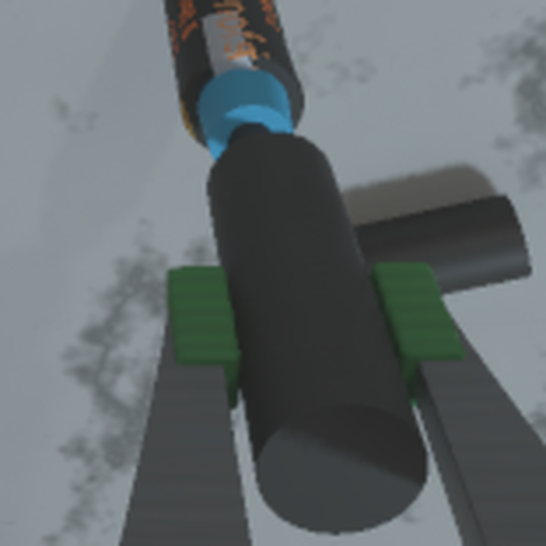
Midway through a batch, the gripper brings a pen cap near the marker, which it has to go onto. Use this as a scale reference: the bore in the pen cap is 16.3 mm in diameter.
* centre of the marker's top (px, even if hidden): (257, 167)
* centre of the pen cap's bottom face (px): (270, 184)
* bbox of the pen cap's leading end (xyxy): [206, 130, 333, 236]
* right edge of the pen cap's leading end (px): (332, 170)
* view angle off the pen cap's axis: 36°
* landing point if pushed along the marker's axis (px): (257, 136)
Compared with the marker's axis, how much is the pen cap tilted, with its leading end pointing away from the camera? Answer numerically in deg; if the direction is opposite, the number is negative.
+1
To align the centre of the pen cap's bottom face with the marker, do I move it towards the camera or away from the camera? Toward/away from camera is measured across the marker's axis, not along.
away
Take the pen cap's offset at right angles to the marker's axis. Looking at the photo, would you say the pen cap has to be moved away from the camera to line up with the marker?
Yes
